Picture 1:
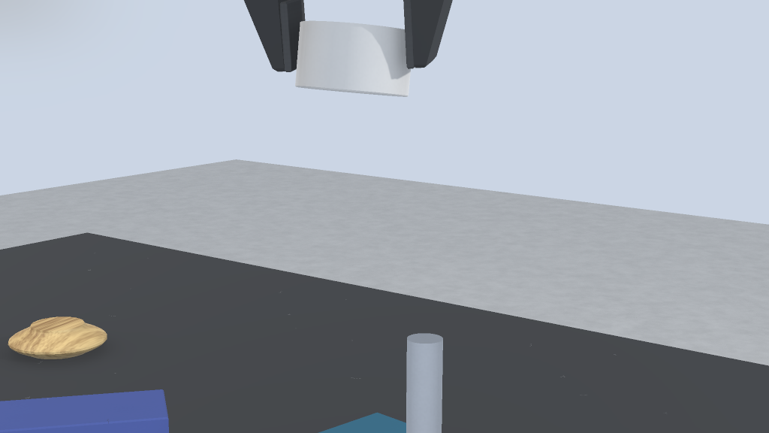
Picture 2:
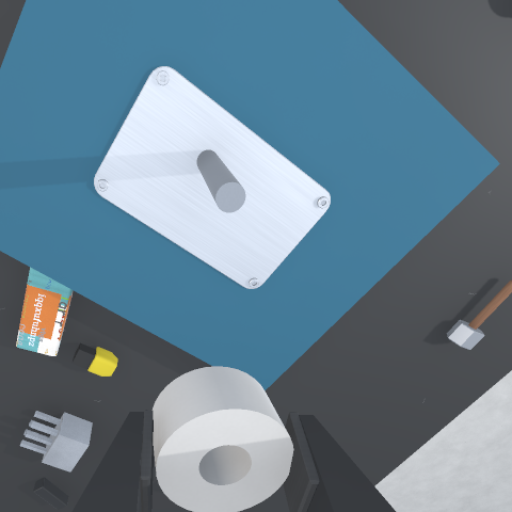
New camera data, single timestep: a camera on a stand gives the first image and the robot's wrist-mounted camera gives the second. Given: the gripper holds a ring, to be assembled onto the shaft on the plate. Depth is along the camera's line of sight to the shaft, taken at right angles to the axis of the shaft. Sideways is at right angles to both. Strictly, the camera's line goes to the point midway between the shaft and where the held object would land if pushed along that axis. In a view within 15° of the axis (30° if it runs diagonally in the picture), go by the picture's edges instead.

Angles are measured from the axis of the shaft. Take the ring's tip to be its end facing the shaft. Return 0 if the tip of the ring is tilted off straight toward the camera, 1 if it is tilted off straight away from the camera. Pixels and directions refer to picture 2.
1

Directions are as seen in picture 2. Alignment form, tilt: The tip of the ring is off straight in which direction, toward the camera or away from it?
The tip is off straight by 5° away from the camera.

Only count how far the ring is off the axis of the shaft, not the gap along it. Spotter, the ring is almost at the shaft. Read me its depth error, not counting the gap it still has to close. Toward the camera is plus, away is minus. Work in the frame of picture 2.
-25.9 mm

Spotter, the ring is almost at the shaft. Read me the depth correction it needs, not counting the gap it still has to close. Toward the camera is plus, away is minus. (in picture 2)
+25.9 mm

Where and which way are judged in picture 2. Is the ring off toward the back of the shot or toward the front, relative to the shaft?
Toward the back

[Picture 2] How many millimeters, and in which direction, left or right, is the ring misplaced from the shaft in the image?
25.3 mm, left

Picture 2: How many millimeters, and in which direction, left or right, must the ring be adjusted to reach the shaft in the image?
25.3 mm, right

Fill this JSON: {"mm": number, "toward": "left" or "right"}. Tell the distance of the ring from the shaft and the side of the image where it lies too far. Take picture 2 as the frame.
{"mm": 25.3, "toward": "left"}

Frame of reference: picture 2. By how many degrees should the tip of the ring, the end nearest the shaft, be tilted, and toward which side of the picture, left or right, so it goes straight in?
6° to the right
